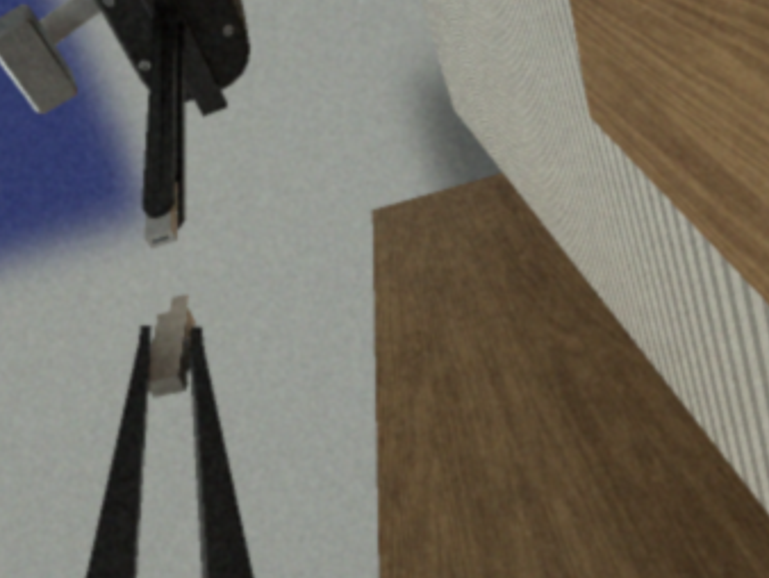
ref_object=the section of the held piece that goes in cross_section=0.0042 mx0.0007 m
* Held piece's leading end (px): [180, 296]
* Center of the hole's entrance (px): [160, 239]
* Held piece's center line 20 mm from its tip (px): [171, 352]
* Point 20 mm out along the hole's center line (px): [159, 296]
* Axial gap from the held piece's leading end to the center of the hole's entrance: 20.5 mm
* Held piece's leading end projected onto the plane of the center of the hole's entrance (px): [180, 238]

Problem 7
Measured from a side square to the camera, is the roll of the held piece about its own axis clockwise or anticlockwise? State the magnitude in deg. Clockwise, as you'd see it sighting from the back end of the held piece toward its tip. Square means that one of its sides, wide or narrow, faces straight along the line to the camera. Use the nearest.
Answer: Hard to tell from this view: probably between 21° anticlockwise and 71° anticlockwise. I'd look again from closer, or from another side.

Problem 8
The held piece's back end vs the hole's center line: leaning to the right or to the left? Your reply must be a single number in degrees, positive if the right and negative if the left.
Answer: -6

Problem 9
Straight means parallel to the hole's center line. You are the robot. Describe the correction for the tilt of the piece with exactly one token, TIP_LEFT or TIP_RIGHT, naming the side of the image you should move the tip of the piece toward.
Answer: TIP_LEFT

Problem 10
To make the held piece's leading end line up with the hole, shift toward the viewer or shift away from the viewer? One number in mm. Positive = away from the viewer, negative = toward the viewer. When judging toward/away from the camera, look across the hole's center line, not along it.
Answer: 0.5

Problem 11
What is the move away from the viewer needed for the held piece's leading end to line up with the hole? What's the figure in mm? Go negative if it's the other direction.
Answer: 0.5

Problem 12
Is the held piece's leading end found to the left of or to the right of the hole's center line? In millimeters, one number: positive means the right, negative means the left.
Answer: 5.3

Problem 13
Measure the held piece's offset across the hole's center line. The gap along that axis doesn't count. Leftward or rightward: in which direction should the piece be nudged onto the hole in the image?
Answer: Leftward

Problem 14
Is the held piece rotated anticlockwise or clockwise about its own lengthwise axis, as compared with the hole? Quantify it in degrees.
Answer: Hard to tell from this view: probably between 45° clockwise and 5° anticlockwise. I'd look again from closer, or from another side.

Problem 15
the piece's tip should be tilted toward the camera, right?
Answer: yes

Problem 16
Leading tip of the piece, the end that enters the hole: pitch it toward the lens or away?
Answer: Toward the lens

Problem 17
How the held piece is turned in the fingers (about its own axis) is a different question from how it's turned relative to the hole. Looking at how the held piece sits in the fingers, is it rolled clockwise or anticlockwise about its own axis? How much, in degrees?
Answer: Can't tell exactly from this view: probably between 10° clockwise and 41° anticlockwise. I'd look again from closer, or from another side.
